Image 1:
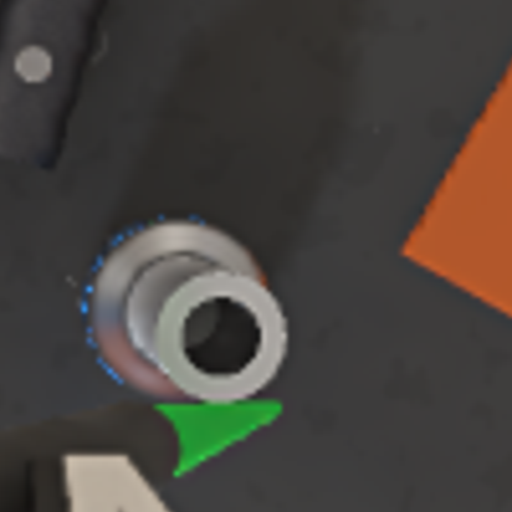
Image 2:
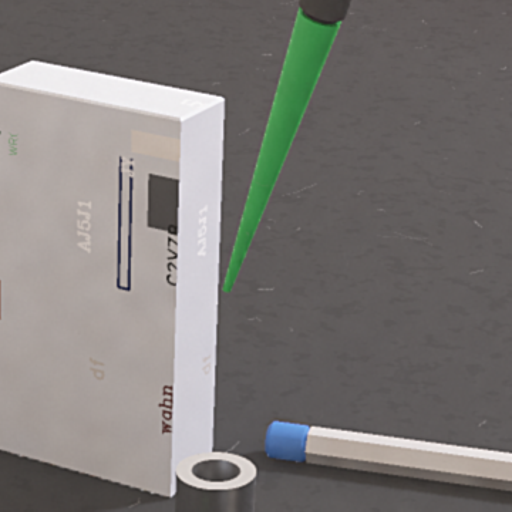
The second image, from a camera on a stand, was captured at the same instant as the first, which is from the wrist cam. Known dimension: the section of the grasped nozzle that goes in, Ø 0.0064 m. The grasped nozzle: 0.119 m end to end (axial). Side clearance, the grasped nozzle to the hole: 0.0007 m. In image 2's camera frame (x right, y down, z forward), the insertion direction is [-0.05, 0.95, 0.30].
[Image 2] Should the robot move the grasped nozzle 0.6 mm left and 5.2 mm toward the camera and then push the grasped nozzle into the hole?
Not yet. Tilt the grasped nozzle's back end 14° left and 11° away from the camera, pivoting on its tip. Then make that move, and push it straight in.
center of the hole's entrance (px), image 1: [220, 337]
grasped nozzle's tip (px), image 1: [274, 408]
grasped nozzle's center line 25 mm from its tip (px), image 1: [210, 427]
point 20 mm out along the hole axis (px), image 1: [239, 349]
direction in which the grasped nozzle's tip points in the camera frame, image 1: [0.30, -0.09, 0.95]
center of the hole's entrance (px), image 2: [216, 470]
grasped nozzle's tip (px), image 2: [226, 289]
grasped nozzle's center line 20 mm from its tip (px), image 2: [263, 182]
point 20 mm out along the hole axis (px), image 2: [220, 352]
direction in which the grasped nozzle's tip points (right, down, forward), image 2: [-0.30, 0.85, 0.44]
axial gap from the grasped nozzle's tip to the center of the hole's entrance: 28.2 mm
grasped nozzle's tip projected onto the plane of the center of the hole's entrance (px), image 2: [220, 455]
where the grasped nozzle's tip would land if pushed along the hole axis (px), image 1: [244, 385]
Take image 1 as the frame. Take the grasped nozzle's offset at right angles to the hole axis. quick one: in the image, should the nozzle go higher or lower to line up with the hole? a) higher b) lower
a
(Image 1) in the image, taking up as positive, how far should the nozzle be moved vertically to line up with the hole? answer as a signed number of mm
+4.7 mm
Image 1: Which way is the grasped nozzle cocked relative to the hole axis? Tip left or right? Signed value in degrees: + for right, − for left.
18
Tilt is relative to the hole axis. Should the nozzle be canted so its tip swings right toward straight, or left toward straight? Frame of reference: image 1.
Left
